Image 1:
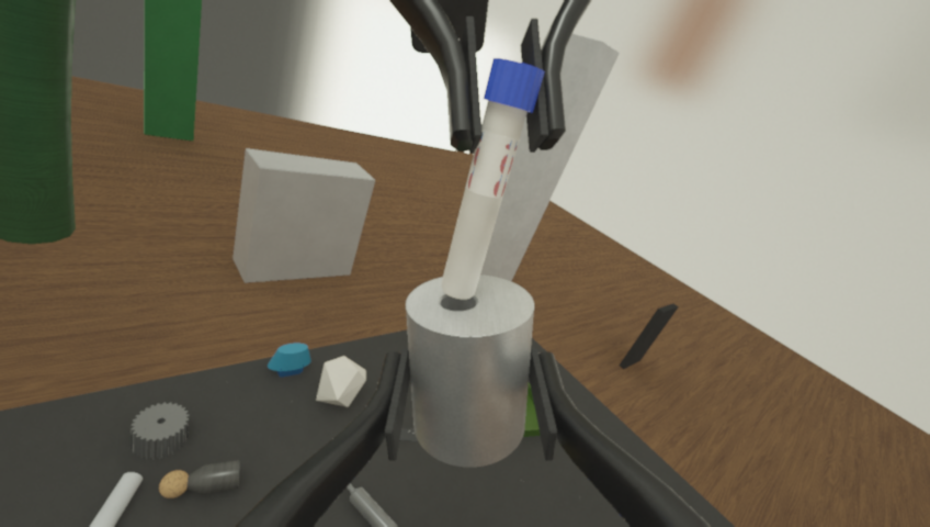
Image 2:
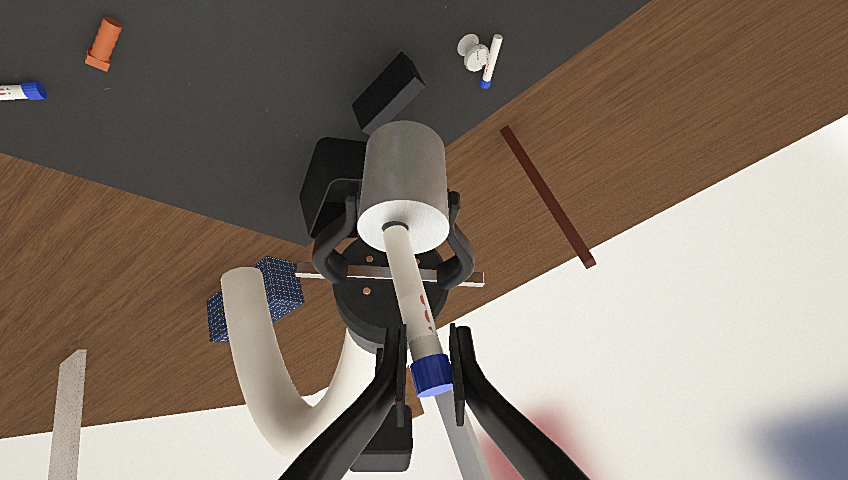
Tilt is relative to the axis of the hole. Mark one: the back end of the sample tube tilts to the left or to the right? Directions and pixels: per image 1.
right
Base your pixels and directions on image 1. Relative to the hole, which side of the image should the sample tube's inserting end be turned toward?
Right
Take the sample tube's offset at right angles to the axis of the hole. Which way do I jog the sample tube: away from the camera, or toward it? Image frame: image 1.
toward
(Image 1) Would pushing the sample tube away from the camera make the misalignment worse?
Yes
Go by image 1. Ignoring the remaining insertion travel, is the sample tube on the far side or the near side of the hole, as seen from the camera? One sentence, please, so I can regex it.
It is on the far side.
